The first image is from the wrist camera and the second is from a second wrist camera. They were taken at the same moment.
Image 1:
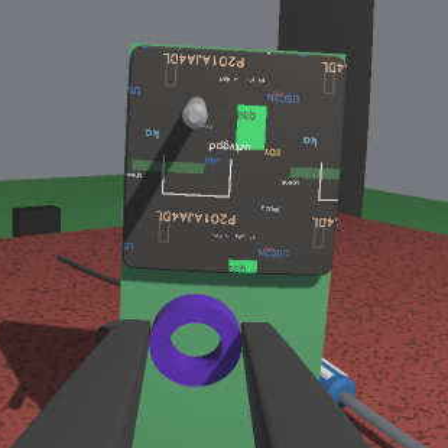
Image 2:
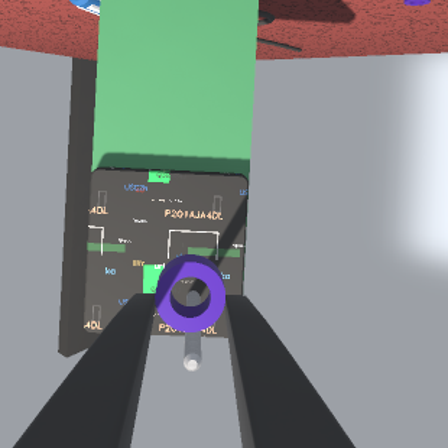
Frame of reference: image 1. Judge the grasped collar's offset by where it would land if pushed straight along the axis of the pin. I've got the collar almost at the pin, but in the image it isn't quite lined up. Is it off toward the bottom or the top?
bottom
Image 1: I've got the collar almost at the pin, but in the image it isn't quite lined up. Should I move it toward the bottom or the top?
top
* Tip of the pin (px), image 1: (194, 116)
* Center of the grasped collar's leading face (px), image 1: (195, 333)
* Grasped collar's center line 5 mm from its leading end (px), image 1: (195, 343)
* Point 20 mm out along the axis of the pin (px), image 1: (193, 121)
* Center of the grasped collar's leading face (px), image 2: (190, 287)
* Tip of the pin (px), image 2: (192, 364)
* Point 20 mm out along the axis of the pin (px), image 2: (192, 399)
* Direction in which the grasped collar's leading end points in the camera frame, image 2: [-0.02, -0.01, 1.00]
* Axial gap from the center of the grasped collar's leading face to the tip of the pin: 0.0398 m
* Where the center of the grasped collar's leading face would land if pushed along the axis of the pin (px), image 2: (191, 245)
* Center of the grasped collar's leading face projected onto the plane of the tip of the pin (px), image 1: (196, 277)
